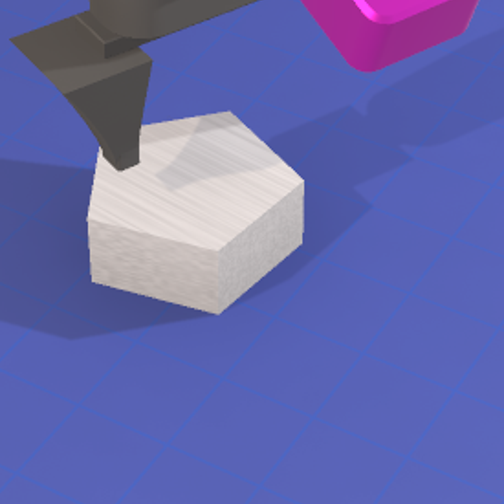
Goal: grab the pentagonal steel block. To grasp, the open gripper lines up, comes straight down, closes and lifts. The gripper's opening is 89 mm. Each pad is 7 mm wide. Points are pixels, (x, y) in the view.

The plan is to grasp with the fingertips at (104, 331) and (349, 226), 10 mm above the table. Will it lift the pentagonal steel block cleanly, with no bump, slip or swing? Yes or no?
No
